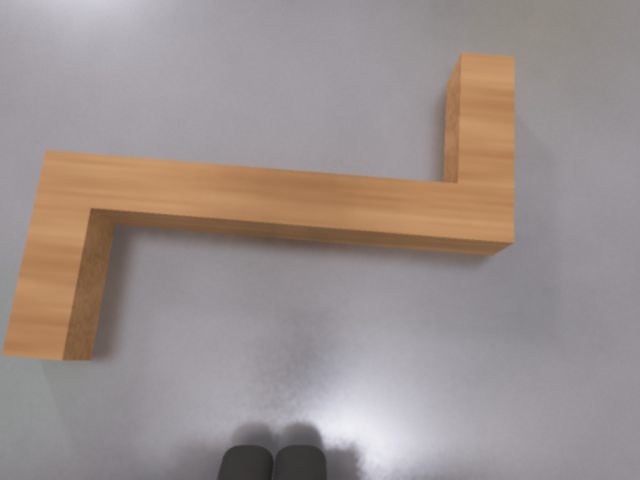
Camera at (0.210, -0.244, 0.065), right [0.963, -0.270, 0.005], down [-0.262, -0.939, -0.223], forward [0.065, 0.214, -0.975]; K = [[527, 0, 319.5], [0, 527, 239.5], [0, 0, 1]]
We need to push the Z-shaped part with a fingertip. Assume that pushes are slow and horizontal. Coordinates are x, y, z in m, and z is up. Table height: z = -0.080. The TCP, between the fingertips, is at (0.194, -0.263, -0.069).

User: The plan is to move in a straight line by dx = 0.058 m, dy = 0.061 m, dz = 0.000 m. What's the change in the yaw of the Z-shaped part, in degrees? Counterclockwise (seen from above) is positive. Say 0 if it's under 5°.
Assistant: 17
